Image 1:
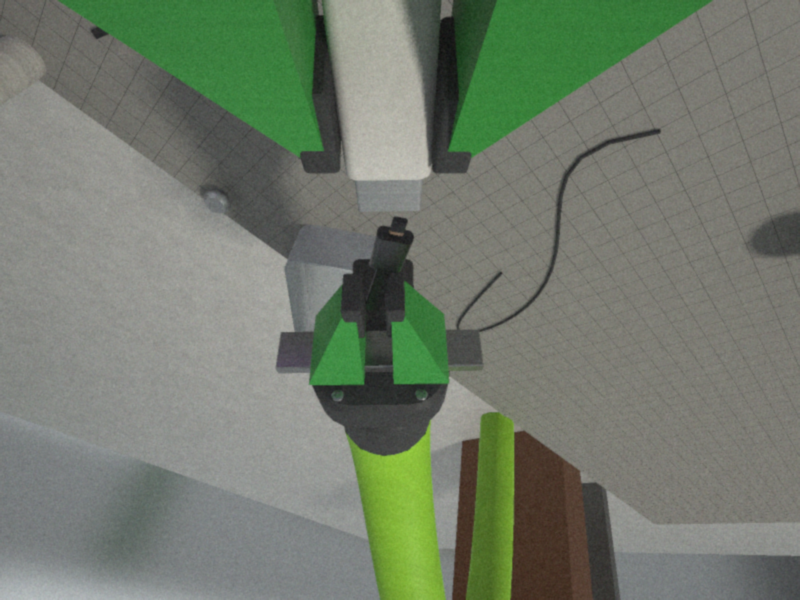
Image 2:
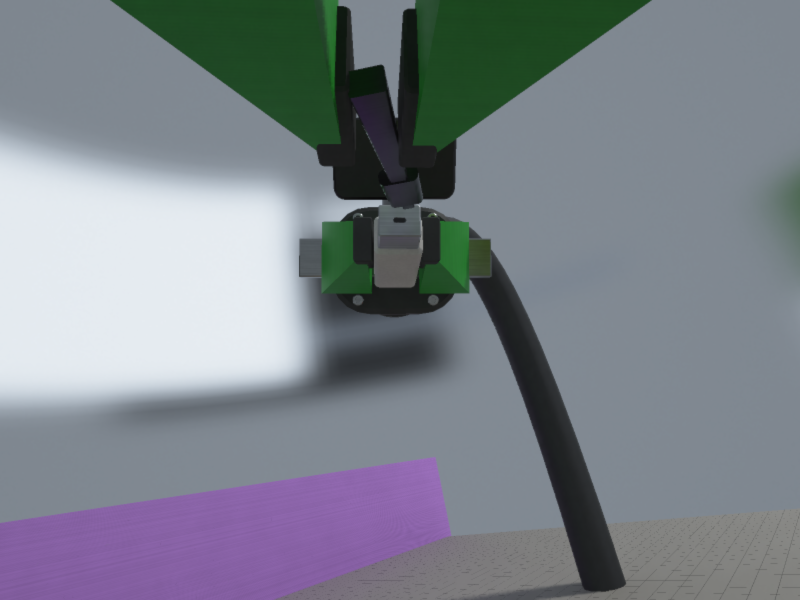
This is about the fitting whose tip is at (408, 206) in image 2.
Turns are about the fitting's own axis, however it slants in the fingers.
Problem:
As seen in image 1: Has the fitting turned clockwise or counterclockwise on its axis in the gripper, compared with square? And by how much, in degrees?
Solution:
clockwise, 8 degrees

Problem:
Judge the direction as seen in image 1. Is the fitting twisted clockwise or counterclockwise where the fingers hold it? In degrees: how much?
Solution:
clockwise, 8 degrees
